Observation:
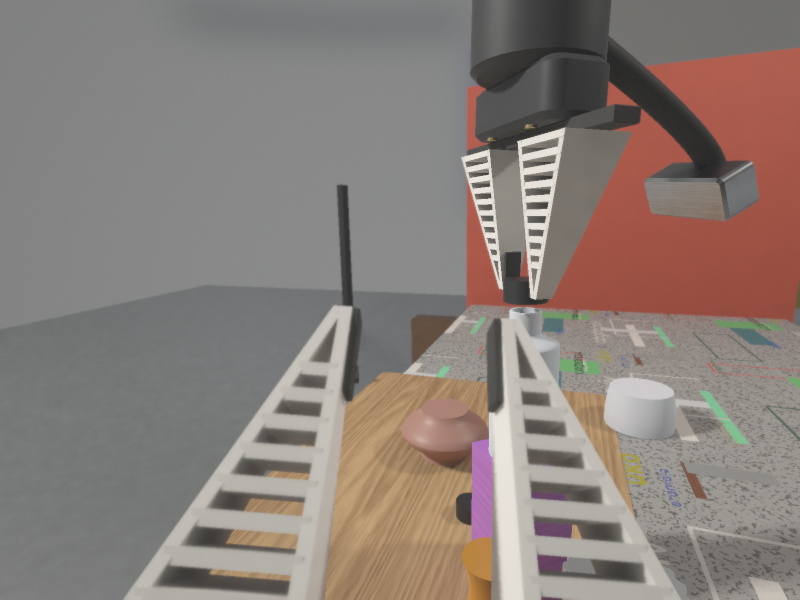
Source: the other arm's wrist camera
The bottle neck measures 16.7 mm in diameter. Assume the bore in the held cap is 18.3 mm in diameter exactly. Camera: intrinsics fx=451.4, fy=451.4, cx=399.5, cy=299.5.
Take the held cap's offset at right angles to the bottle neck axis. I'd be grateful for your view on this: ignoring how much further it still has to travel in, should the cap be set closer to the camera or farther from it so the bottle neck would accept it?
farther

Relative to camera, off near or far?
Near
